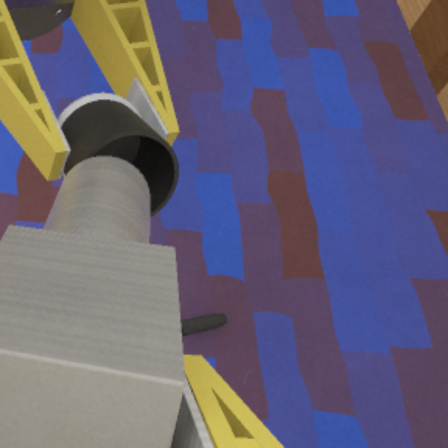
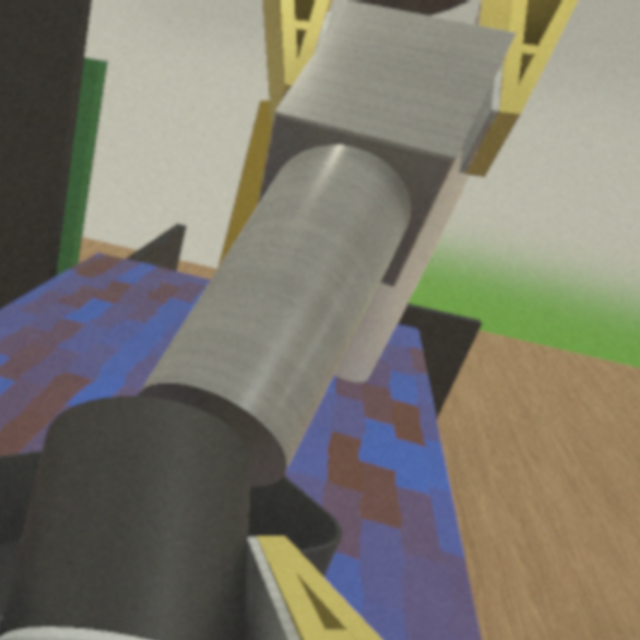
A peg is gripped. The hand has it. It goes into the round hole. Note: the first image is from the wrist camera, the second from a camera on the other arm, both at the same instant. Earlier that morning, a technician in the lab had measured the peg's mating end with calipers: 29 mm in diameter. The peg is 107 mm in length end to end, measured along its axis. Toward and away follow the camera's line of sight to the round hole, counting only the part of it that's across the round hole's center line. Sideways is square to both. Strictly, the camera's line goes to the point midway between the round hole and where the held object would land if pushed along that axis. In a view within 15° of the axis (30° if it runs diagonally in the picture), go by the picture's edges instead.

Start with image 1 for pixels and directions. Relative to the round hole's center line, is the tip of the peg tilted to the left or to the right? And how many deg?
right, 14 degrees
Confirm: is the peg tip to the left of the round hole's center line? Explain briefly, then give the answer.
Tip at [104, 199], round hole at [128, 180]
Gap along the axis ≈ 7.1 mm
Pushed straight in, it lands at [98, 189]
Its miss has a component of 30.0 px to the left
Scale that way ≈ 3.05 px/mm
Offset = 30.0 / 3.05 = 9.8 mm
Final answer: yes
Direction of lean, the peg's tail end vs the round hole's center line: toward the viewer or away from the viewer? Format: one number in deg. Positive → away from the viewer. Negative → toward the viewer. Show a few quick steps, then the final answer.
Tip at [104, 199]
50 mm back along its center line: [88, 273]
If it were straight, that would be at [161, 287]
The difference has a component of 42.5 px toward the viewer
At about 3.22 px/mm, that's 42.5 / 3.22 = 13.2 mm
Its tail end leans asin(13.2 / 50) = 15° that way, so its tip points away from the viewer
Final answer: -15
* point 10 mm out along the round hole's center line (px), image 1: [138, 193]
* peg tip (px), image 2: [207, 437]
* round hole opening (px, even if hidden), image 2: [145, 456]
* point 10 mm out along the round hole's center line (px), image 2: [152, 408]
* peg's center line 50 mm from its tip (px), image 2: [313, 250]
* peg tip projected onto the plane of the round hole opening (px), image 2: [204, 472]
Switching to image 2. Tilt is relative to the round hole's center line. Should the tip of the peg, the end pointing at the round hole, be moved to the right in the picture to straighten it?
Yes
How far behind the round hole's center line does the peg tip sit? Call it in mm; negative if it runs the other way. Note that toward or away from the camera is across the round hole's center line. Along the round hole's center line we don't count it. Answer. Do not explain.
3.0
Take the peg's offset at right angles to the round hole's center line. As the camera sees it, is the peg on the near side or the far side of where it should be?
the far side
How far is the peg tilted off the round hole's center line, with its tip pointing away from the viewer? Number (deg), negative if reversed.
3
